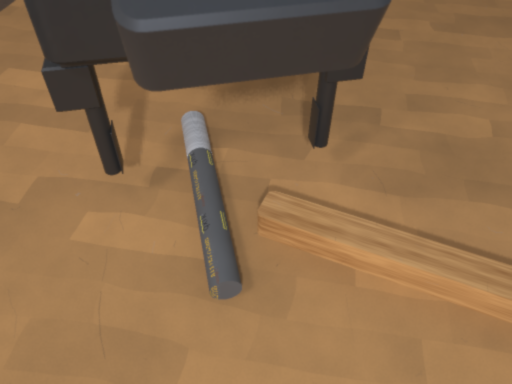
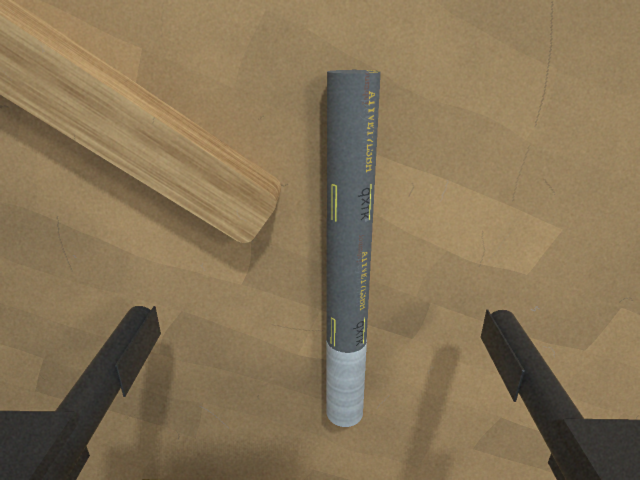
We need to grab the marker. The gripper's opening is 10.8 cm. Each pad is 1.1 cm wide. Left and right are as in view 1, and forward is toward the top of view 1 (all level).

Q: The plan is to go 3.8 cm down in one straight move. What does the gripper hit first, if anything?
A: The table
